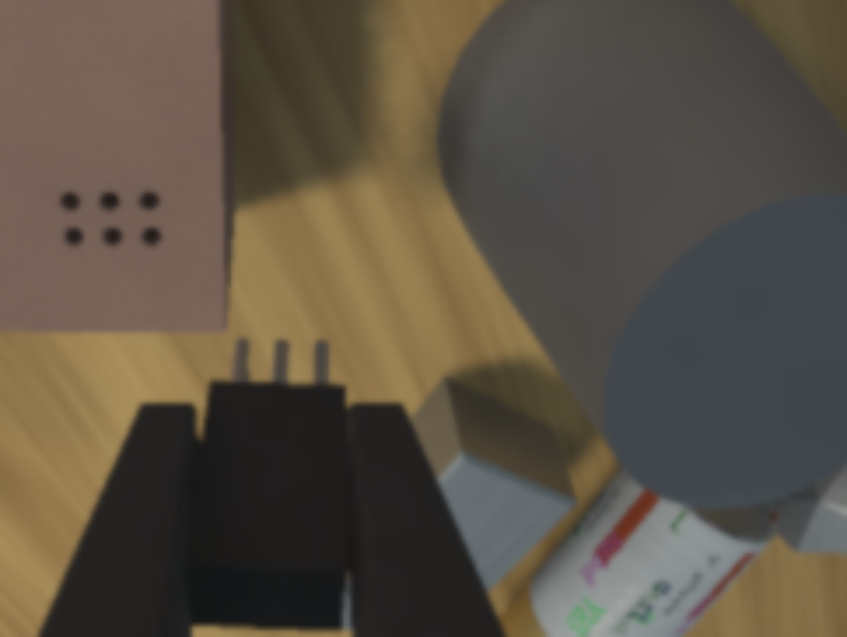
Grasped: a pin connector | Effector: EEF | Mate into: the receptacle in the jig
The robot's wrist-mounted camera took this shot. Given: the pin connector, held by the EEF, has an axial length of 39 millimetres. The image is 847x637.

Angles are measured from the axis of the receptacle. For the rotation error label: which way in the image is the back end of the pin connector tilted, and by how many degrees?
Left, 2°

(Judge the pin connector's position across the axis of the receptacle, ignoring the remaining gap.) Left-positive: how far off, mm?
-24 mm

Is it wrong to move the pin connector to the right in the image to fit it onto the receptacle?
Yes

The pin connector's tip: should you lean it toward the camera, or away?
away

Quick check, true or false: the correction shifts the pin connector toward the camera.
True
